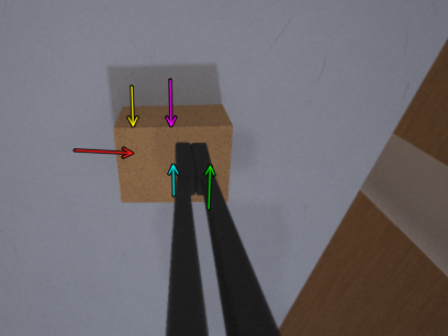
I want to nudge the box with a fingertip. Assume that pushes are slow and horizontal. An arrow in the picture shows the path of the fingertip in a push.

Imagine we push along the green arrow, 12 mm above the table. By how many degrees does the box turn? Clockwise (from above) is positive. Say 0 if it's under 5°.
-14
